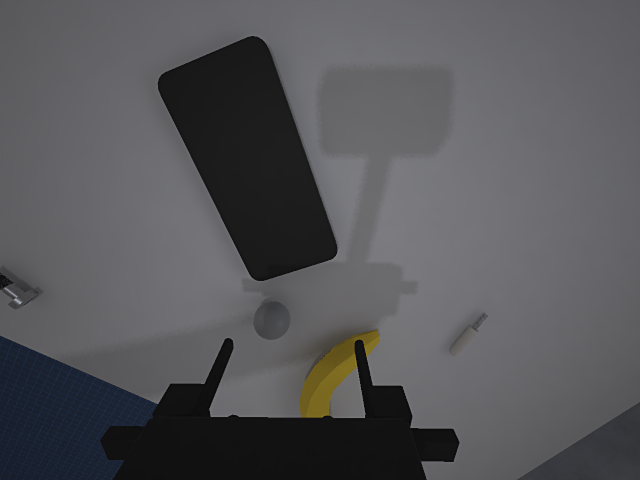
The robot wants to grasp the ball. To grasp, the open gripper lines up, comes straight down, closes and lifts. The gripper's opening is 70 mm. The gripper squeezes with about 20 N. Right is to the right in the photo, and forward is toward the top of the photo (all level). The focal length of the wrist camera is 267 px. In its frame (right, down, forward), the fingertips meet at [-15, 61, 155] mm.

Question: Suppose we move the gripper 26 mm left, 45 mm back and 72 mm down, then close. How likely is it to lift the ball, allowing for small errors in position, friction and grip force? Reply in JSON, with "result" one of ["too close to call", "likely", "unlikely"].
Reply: {"result": "likely"}

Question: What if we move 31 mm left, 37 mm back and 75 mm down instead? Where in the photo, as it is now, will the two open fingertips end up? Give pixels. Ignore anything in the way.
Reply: [228, 316] and [307, 317]

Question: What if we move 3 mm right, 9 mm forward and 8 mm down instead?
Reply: [241, 321] and [359, 323]

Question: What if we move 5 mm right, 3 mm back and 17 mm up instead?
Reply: [234, 372] and [368, 373]

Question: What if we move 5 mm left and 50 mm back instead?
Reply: [235, 405] and [343, 406]

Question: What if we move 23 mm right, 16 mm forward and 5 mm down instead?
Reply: [273, 315] and [394, 317]

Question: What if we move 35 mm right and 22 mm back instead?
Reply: [295, 371] and [410, 372]

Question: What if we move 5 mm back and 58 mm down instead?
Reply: [256, 295] and [344, 297]

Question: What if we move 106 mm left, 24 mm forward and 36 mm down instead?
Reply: [86, 277] and [191, 279]
